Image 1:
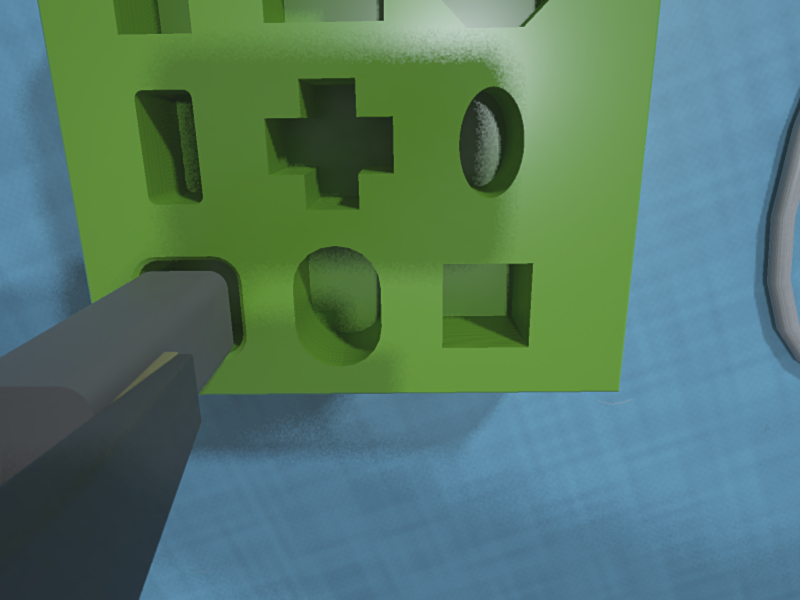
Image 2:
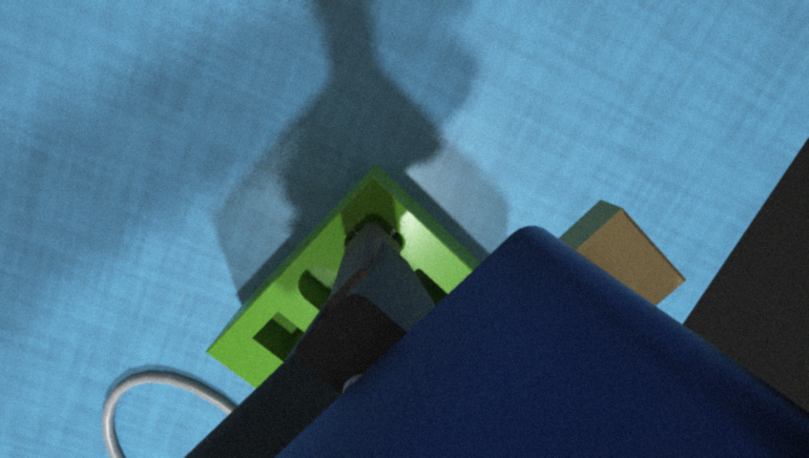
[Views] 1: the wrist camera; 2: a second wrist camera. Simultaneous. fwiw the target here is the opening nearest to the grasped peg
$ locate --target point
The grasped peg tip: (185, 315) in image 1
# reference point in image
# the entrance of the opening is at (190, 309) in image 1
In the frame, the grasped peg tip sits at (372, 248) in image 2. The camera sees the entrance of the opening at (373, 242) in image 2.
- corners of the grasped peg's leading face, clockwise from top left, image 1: (132, 271), (225, 270), (235, 357), (146, 358)
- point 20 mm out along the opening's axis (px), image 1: (152, 343)
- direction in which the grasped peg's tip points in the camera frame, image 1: [0.01, -0.30, 0.95]
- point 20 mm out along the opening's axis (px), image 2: (372, 257)
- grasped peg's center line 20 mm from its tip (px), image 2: (370, 265)
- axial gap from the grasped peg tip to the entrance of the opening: 5.4 mm
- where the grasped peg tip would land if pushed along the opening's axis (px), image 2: (373, 245)
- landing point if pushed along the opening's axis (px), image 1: (194, 307)
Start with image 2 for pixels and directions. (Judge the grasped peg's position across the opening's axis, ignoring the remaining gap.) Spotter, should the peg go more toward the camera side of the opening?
Yes
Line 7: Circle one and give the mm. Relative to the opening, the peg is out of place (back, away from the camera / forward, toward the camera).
Back, away from the camera, 1.1 mm
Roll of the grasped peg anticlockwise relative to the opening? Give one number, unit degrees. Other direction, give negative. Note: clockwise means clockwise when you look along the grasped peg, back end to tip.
0.0
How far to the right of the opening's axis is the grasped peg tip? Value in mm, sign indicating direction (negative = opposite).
-0.2
